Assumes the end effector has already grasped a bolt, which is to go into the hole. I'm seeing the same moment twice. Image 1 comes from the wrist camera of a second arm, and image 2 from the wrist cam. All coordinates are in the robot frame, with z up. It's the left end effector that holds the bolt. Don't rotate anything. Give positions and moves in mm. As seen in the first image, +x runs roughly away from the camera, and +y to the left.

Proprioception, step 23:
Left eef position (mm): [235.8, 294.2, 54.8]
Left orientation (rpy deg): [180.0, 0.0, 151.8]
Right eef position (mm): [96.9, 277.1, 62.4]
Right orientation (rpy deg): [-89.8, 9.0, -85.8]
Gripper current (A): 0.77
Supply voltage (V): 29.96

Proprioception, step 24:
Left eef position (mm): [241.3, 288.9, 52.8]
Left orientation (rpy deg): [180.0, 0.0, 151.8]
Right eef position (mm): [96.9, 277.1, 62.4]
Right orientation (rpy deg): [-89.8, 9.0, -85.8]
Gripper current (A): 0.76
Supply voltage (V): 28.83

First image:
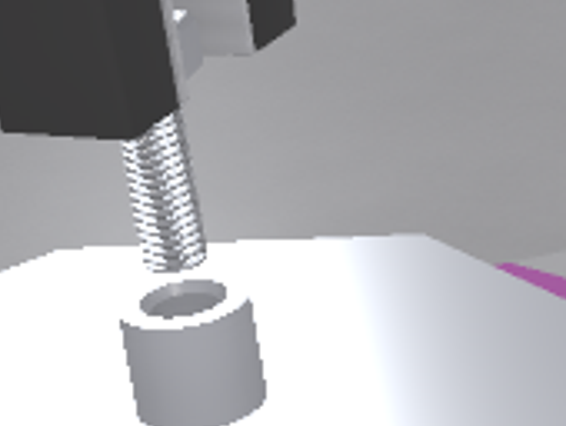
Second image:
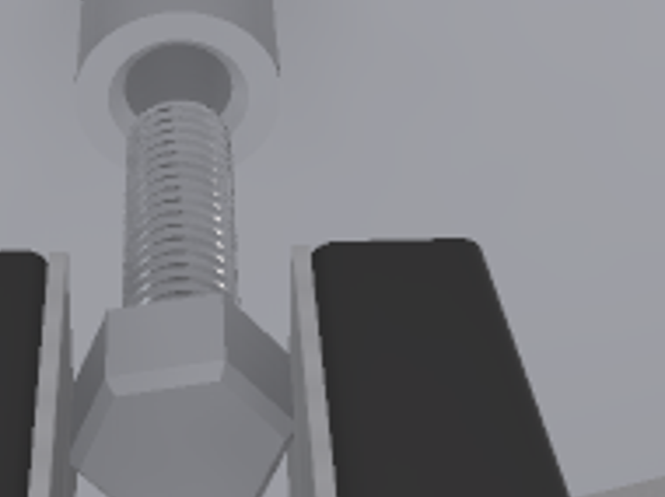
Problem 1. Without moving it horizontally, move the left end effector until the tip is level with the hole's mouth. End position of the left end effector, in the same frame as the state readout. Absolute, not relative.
[241.3, 288.9, 49.1]
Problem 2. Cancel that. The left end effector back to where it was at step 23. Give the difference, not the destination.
[-5.5, 5.3, 2.0]
